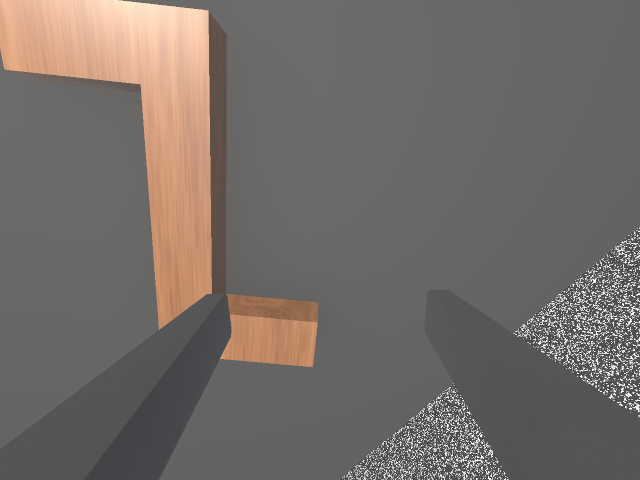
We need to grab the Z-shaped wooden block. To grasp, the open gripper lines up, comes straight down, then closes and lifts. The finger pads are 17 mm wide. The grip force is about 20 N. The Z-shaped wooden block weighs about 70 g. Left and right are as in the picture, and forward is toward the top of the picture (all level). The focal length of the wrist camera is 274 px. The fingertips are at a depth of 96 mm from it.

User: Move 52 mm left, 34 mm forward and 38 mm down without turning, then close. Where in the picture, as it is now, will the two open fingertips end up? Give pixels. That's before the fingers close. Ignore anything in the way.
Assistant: (135, 200) and (287, 197)

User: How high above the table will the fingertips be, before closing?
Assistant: 8 mm

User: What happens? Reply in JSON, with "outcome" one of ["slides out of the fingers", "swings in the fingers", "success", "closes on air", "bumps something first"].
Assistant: {"outcome": "success"}
